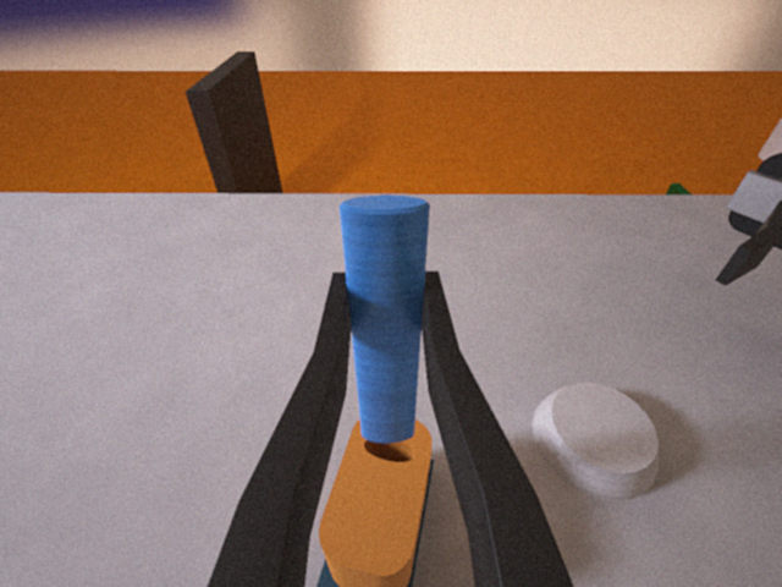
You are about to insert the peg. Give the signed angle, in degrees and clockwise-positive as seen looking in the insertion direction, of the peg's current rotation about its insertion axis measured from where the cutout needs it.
-15°

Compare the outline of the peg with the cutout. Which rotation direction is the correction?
Clockwise

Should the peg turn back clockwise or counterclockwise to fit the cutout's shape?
clockwise

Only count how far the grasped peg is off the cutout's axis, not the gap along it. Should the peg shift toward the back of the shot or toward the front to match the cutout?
Toward the back

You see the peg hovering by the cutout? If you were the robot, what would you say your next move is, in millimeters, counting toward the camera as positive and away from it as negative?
-1.8 mm

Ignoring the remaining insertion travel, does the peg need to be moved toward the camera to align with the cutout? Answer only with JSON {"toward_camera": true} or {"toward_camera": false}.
{"toward_camera": false}
